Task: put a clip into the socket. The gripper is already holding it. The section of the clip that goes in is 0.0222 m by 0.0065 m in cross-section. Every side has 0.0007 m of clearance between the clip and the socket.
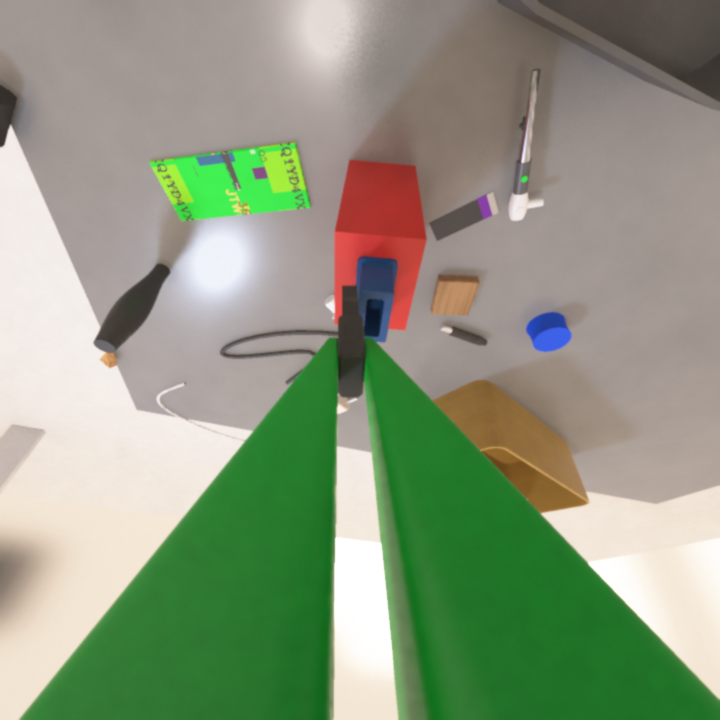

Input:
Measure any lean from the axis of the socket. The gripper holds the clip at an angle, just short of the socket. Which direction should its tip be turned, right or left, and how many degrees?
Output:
Right, 5 degrees
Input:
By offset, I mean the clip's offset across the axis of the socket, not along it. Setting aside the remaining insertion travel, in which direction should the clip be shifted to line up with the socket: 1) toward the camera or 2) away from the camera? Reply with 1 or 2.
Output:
2
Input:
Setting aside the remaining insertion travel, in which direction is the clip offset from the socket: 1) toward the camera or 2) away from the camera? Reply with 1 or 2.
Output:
1
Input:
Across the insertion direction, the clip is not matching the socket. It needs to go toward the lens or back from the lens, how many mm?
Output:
Back from the lens, 9 mm.
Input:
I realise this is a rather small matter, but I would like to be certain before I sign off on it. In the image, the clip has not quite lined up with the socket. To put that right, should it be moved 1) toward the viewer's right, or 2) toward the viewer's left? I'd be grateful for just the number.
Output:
1
